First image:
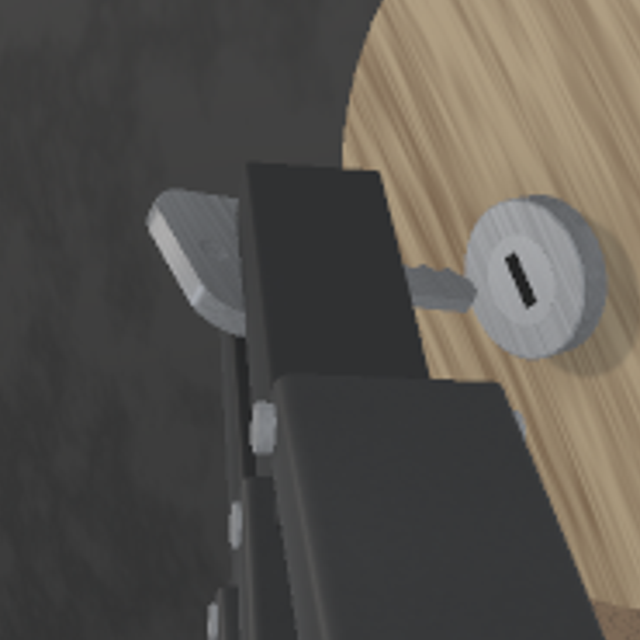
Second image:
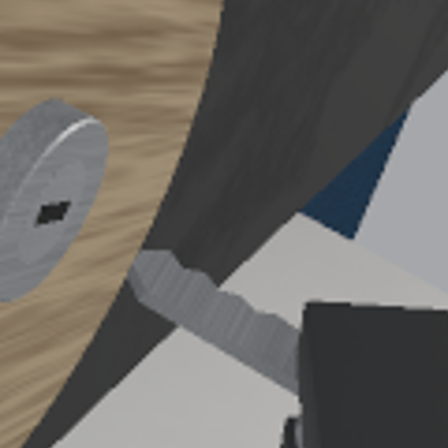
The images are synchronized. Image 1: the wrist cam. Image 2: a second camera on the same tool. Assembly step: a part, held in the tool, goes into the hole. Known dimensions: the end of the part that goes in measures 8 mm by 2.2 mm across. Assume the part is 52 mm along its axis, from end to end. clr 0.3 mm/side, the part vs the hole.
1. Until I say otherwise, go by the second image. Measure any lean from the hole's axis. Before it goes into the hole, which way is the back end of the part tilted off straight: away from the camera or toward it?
The back end is tilted 14° away from the camera.

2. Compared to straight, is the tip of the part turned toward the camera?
Yes

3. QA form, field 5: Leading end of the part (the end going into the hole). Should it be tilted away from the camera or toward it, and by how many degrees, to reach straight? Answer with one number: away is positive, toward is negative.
14°
